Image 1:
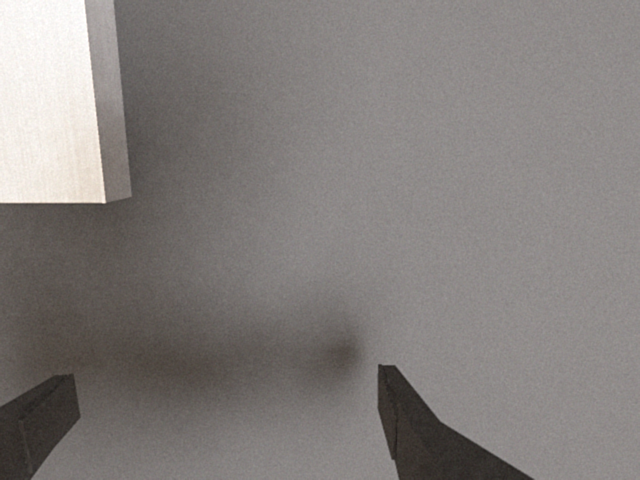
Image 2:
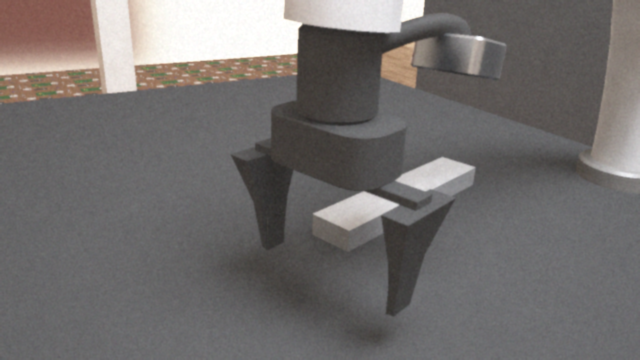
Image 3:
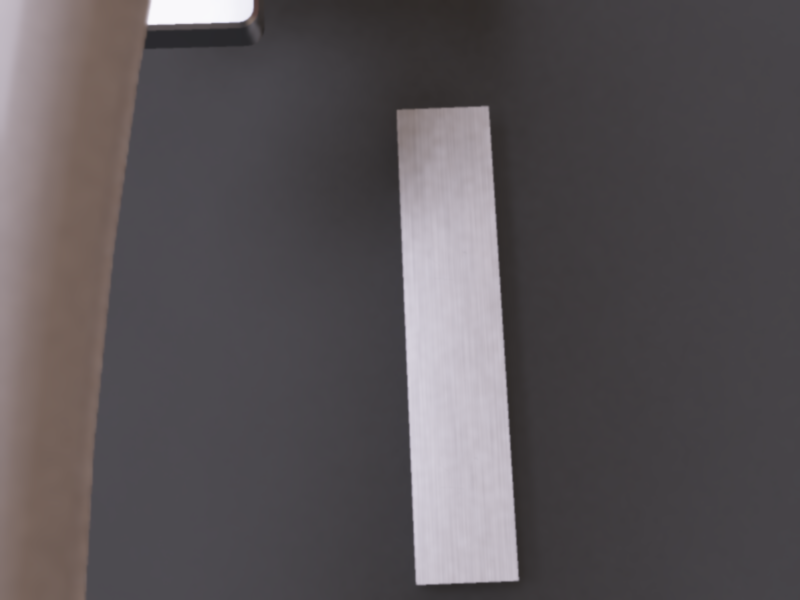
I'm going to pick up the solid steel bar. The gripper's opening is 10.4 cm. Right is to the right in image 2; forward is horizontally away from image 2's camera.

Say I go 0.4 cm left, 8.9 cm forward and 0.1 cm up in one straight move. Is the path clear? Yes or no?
Yes
